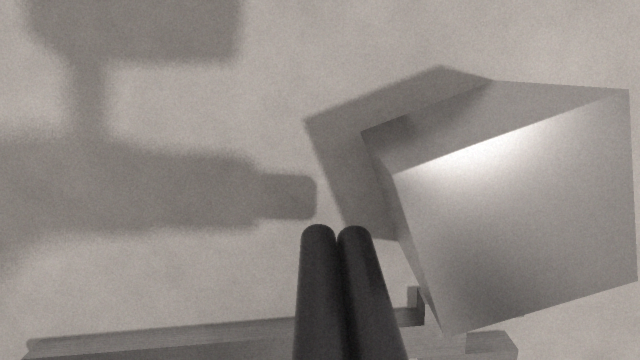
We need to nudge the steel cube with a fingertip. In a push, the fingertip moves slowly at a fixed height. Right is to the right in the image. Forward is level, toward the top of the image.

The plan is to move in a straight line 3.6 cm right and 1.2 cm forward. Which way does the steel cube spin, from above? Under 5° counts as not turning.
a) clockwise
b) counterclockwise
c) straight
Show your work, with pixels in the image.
The push goes from [334, 251] to [444, 218].
In the image, it goes mostly right.
The center of mass is at [473, 192]. Projected to the push's height, it's at [489, 204].
The push's line passes through the center of mass.
Pushing right, through the center of mass, slides it with almost no turn.
Answer: c

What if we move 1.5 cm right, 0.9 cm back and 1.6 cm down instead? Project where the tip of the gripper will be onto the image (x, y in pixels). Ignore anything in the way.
[369, 248]

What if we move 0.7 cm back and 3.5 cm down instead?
[329, 222]

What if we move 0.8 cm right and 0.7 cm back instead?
[357, 269]

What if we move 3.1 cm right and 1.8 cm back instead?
[419, 292]

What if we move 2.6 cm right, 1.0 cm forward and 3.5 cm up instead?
[457, 294]

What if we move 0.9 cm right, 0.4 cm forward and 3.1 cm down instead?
[352, 203]

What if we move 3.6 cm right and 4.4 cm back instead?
[423, 348]
